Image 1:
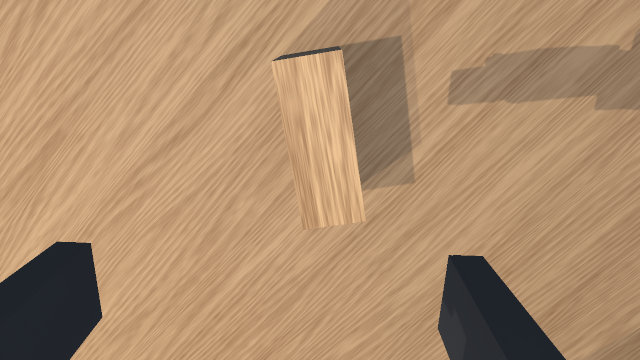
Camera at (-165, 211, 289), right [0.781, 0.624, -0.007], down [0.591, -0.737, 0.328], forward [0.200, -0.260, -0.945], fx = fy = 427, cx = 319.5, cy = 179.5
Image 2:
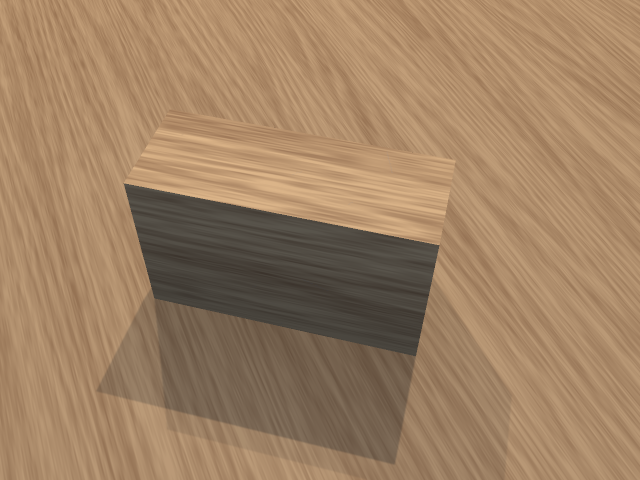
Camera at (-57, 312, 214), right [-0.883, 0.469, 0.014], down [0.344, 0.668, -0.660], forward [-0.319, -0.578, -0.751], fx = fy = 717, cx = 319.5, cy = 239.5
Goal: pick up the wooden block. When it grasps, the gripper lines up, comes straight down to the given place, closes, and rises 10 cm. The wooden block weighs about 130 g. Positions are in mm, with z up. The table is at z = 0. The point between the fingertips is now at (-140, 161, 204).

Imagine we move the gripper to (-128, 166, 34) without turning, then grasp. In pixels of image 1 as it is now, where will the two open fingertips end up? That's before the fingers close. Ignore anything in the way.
(259, 131) and (389, 135)

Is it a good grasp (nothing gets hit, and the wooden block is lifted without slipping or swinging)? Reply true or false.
true

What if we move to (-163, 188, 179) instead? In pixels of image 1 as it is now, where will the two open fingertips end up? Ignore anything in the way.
(117, 105) and (423, 116)
